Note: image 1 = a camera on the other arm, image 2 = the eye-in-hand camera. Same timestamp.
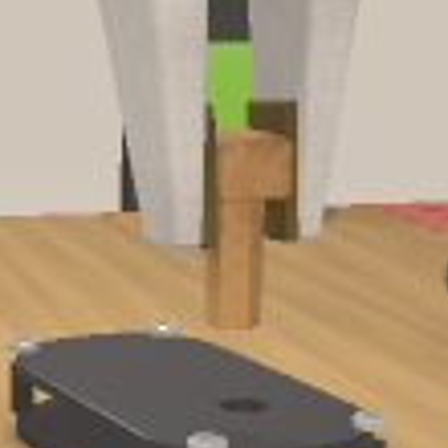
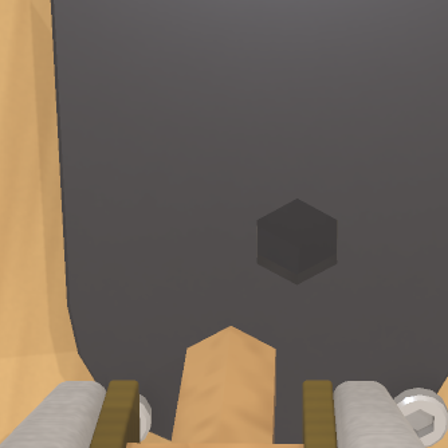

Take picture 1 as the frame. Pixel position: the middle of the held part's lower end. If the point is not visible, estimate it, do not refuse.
(232, 324)

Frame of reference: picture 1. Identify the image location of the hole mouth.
(243, 405)

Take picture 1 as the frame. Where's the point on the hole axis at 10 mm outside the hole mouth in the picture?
(244, 351)

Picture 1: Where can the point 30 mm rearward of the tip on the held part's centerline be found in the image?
(236, 151)

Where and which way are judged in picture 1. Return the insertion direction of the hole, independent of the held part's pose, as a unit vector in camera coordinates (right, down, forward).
[-0.01, 0.98, 0.18]

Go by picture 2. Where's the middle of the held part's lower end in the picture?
(231, 371)

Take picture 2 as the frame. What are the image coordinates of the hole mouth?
(297, 242)

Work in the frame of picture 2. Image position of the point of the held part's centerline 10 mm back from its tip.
(226, 427)

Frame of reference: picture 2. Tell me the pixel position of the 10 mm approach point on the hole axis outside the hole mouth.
(298, 281)

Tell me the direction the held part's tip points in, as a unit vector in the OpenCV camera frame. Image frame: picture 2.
[0.01, -0.31, 0.95]

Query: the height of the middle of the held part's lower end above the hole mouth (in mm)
16.9 mm

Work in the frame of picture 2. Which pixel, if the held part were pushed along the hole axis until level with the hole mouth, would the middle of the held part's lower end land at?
(237, 295)

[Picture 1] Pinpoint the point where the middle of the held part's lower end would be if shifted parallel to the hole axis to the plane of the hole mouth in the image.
(230, 418)

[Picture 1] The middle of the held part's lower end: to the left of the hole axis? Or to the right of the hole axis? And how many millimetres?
left, 2.2 mm

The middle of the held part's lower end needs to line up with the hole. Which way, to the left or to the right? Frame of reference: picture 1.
right

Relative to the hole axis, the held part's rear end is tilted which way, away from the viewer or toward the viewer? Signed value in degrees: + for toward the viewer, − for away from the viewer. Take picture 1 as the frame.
1.0

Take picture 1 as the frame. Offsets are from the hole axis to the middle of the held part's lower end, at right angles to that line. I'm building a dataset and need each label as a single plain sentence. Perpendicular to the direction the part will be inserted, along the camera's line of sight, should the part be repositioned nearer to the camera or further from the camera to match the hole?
It should be repositioned further from the camera.

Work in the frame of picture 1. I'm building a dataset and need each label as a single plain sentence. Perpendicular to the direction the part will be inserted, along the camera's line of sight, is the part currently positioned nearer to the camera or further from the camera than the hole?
It is positioned nearer to the camera.

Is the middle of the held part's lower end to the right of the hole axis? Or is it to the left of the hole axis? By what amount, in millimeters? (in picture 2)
left, 6.1 mm

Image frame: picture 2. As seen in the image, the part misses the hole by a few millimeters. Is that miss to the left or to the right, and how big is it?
To the left, 6.1 mm
